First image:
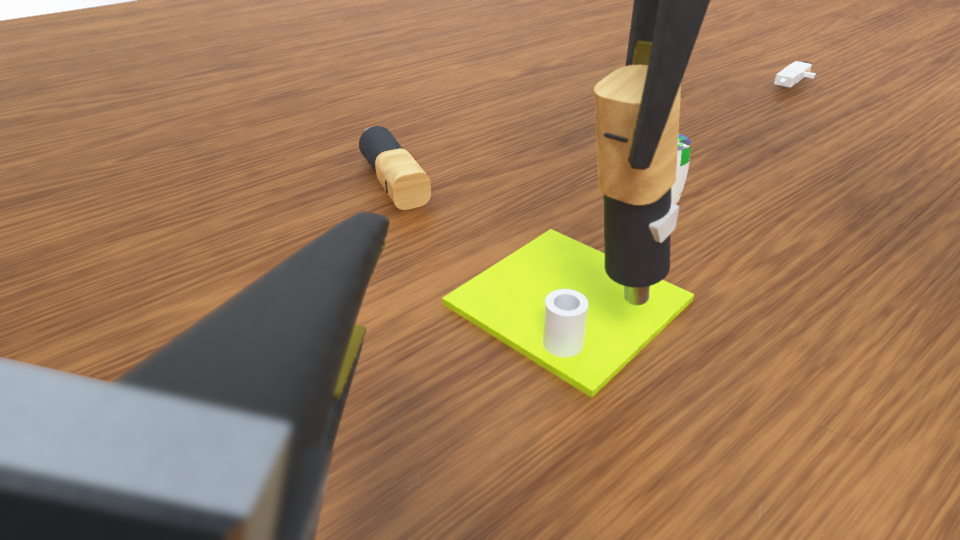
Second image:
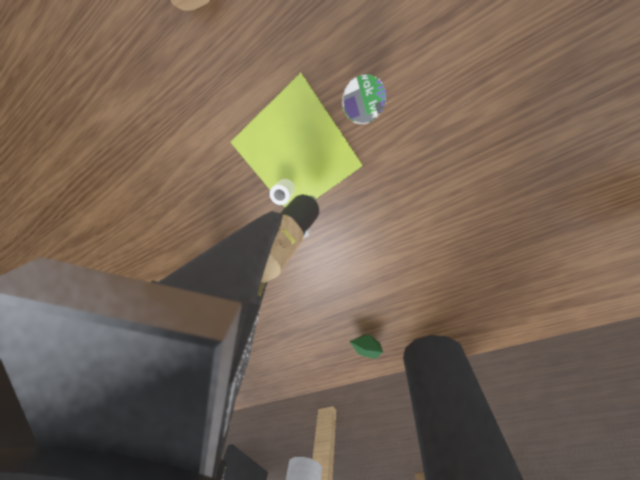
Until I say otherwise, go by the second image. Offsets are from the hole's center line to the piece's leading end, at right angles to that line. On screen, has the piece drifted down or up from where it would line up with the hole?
Down
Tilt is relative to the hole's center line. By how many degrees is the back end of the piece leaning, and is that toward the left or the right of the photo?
10°, toward the left.
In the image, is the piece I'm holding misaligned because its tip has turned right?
Yes
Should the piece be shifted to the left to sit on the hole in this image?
Yes
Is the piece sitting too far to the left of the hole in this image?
No
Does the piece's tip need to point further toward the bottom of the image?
Yes
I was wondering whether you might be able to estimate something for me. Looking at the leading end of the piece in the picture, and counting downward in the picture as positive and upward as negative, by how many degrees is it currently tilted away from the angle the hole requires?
-4°
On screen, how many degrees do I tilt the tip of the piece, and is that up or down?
4°, down
